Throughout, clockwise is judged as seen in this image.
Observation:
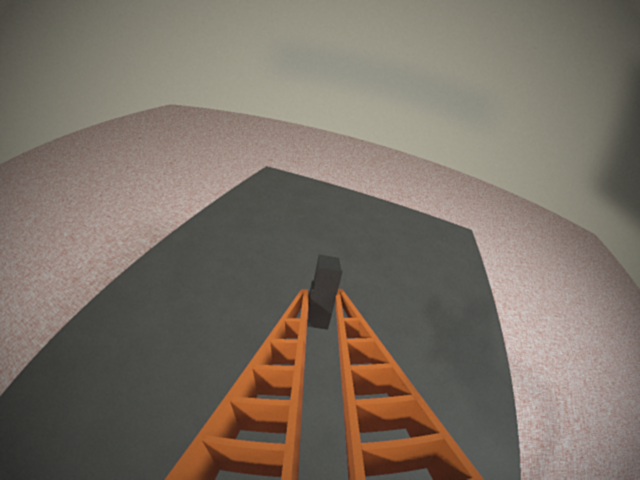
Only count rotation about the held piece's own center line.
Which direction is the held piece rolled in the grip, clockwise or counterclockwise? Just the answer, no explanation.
clockwise
